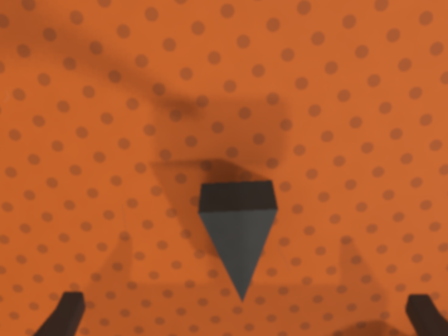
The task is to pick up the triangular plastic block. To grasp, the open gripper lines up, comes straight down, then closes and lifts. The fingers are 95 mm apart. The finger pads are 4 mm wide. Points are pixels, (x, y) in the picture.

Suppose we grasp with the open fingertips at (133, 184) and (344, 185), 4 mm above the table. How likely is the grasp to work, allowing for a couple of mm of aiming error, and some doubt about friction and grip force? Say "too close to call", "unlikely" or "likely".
too close to call
